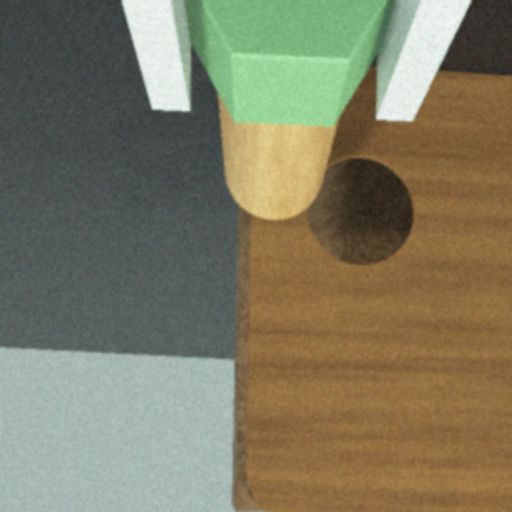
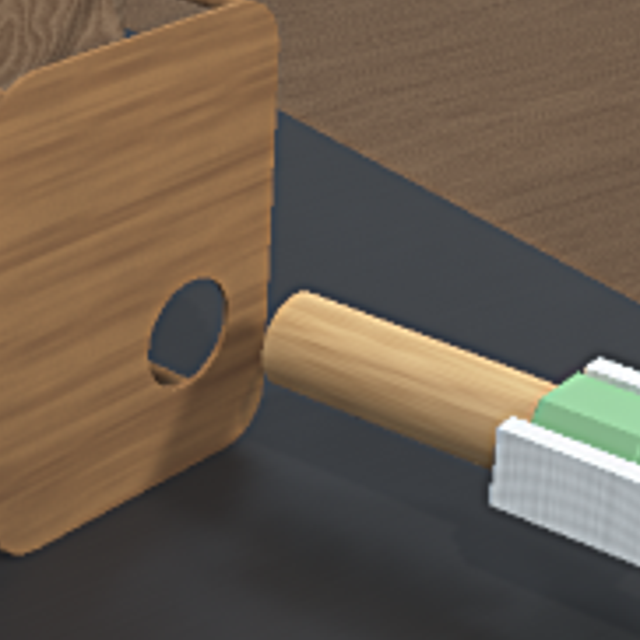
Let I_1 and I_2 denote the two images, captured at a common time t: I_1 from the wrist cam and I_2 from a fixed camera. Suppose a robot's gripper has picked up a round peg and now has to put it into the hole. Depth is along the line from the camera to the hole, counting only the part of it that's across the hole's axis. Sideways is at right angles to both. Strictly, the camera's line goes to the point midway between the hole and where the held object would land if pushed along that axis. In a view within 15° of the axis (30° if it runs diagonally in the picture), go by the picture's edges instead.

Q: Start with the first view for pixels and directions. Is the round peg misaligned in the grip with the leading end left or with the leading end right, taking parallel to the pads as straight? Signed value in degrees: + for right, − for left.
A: 0
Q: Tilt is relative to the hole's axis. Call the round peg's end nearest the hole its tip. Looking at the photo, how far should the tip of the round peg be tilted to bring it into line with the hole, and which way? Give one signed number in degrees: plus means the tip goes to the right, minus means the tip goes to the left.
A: -3°
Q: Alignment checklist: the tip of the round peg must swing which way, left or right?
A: left
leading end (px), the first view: (274, 170)
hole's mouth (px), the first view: (361, 210)
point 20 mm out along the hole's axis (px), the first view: (374, 190)
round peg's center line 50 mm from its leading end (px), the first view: (280, 95)
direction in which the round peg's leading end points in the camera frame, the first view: [-0.07, 0.00, 1.00]
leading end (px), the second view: (292, 338)
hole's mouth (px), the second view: (189, 333)
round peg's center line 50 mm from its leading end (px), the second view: (460, 403)
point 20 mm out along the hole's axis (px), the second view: (251, 361)
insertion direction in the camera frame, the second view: [-0.80, -0.29, 0.52]
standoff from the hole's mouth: 12.6 mm
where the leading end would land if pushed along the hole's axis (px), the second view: (253, 321)
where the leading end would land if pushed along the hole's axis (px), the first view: (270, 184)
